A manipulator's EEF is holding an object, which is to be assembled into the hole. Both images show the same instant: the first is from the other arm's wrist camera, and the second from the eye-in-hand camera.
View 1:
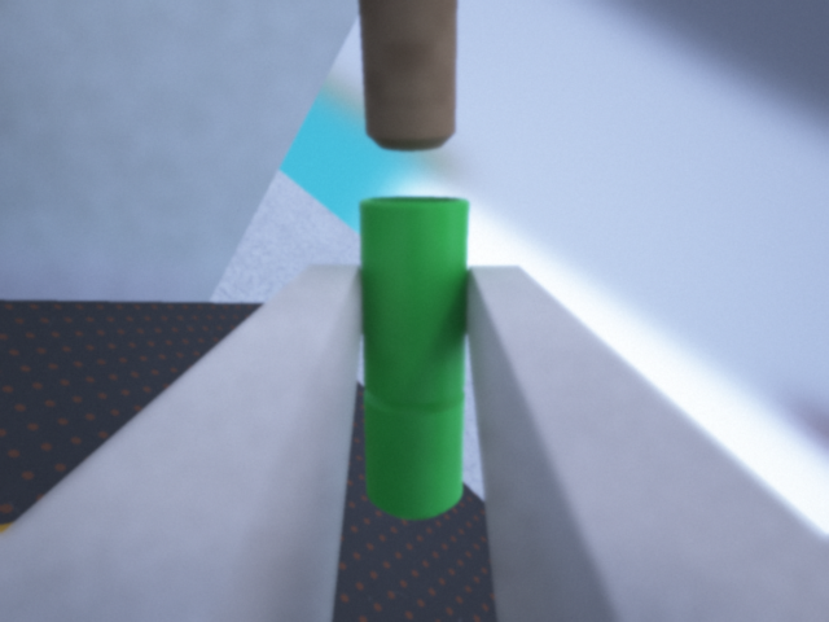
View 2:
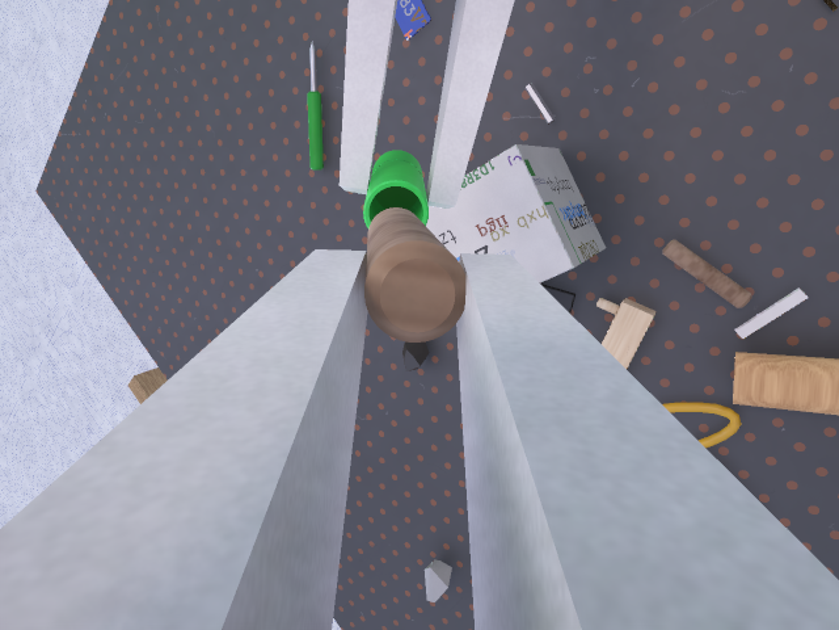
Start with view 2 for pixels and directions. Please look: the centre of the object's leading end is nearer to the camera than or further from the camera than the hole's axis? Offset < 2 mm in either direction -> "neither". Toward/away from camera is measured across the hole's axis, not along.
Further
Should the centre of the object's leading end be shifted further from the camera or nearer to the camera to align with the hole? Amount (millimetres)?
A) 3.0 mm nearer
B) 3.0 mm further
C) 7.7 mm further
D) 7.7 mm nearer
A
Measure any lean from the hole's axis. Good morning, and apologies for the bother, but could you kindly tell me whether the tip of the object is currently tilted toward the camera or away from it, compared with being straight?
Away
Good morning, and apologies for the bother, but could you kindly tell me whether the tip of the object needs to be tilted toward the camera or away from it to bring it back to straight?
Toward
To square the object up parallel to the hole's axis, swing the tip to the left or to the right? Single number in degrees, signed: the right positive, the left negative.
+3
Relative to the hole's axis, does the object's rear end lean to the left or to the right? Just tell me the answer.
Right
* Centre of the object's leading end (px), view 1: (411, 145)
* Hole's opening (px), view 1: (414, 199)
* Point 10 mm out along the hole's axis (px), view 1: (414, 119)
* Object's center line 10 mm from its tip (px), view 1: (409, 64)
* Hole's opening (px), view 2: (396, 213)
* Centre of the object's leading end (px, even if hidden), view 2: (395, 235)
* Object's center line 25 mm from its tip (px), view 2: (401, 251)
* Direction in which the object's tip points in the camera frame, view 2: [-0.08, -0.25, 0.96]
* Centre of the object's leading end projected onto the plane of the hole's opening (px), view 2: (396, 226)
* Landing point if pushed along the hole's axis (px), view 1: (411, 197)
